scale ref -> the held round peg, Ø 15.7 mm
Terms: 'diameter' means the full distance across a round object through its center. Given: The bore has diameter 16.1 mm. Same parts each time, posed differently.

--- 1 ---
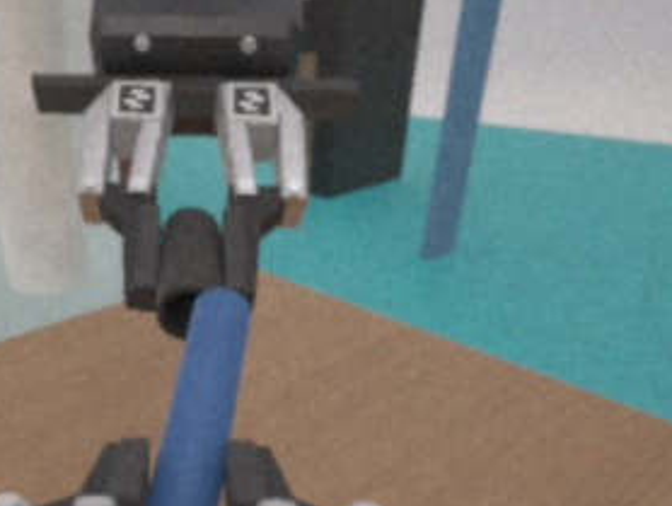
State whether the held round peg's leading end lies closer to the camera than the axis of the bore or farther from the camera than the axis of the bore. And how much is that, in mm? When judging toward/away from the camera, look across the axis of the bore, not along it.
4.9 mm closer
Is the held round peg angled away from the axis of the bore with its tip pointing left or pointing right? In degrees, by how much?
9° right
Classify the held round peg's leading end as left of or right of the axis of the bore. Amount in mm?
9.7 mm right
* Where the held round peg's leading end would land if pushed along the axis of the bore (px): [223, 299]

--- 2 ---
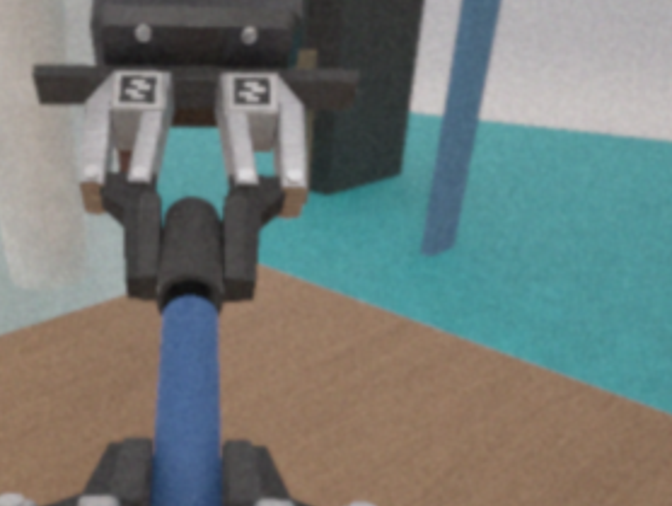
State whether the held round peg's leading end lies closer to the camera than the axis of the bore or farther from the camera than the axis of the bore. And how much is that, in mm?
0.1 mm closer
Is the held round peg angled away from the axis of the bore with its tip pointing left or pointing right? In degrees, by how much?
0°
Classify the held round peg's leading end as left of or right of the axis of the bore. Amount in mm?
0.1 mm right
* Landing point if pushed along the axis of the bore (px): [190, 302]

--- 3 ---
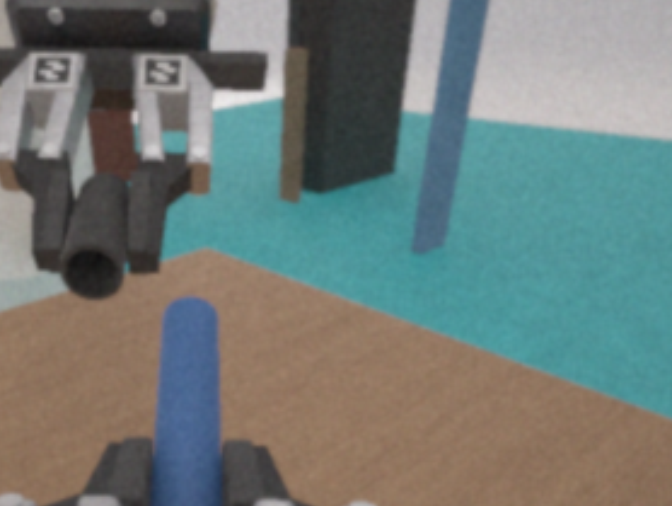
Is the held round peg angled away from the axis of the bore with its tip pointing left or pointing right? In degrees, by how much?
0°
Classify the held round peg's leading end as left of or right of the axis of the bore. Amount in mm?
29.7 mm right
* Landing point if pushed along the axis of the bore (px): [191, 279]

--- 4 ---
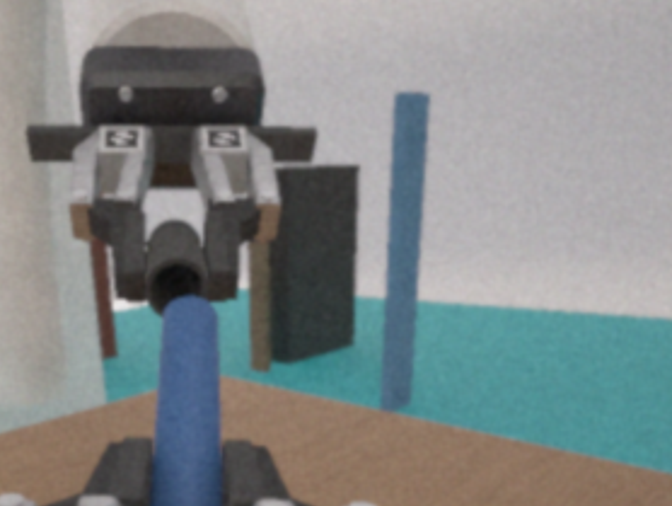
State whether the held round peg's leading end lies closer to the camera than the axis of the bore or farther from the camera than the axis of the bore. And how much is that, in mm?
2.8 mm farther
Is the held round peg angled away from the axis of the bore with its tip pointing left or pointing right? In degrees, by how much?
4° right
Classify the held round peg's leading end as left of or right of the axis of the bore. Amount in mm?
3.1 mm right
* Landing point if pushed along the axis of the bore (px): [188, 298]

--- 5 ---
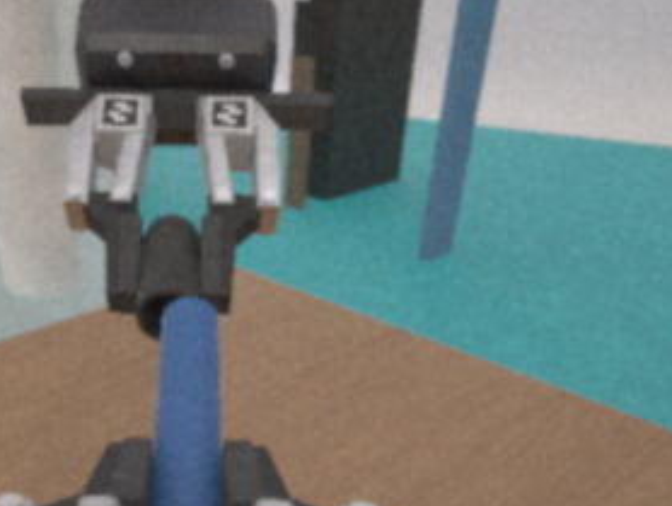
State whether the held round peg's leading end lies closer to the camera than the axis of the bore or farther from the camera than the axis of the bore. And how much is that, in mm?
8.3 mm closer
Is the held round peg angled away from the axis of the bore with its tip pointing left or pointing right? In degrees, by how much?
0°
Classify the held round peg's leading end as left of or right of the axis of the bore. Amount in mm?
6.7 mm right
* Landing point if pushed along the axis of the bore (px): [191, 295]
